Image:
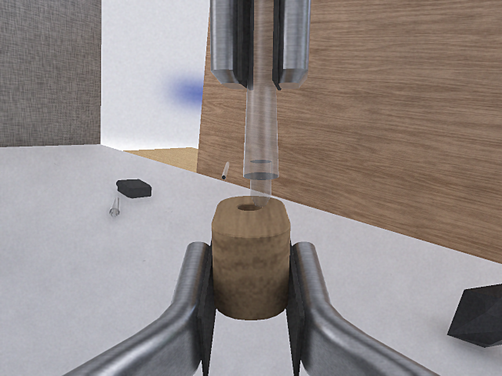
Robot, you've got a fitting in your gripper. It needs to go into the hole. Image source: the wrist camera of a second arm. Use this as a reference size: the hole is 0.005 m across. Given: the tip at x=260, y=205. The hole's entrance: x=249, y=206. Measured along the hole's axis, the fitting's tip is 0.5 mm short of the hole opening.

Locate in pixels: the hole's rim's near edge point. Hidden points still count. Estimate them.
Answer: x=249, y=210
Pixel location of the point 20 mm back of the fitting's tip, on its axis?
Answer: x=261, y=107
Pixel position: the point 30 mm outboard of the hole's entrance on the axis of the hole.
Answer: x=249, y=55
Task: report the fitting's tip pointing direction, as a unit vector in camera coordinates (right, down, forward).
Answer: [0.00, 0.97, 0.25]
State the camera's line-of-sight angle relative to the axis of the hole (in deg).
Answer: 72.1
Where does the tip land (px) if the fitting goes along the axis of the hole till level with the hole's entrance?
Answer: x=260, y=207
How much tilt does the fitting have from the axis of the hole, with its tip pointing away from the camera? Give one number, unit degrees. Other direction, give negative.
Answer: 0.0
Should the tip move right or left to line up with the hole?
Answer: Left
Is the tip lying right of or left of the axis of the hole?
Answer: Right
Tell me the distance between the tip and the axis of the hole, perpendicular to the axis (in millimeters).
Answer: 2.5
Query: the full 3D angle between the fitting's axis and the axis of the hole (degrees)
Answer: 0.0
